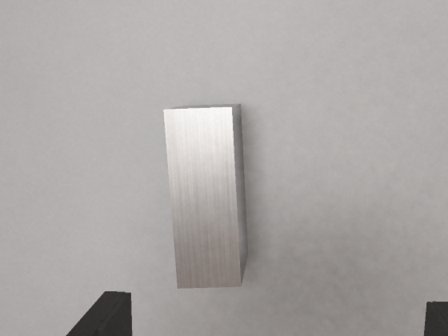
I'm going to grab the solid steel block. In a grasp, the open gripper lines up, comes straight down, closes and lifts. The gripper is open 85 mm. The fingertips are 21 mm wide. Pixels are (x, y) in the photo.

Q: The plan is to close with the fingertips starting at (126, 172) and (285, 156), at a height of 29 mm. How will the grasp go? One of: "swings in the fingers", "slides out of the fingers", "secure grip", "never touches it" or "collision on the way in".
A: secure grip
